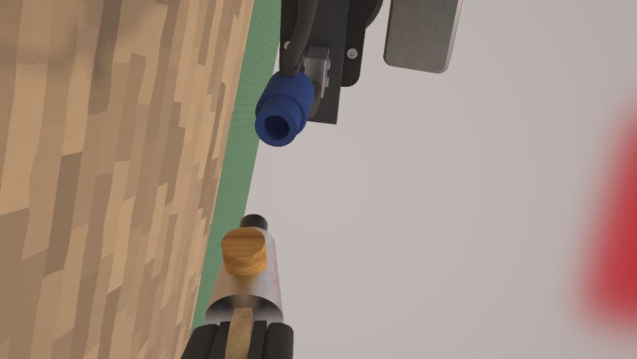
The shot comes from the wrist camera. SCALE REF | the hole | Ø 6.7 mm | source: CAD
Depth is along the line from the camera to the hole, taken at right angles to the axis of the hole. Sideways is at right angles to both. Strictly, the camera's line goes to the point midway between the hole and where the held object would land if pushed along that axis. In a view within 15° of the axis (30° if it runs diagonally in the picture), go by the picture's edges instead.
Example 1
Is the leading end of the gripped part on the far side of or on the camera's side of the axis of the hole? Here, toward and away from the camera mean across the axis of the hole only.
far side
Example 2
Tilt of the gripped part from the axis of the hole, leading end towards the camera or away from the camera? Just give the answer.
towards
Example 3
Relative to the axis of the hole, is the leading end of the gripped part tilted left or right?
left
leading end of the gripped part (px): [253, 223]
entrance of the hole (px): [275, 127]
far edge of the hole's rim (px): [271, 139]
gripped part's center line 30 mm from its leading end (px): [241, 346]
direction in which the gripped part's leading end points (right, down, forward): [-0.03, -0.61, 0.79]
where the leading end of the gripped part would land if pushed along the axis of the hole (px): [275, 164]
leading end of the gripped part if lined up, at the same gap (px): [253, 182]
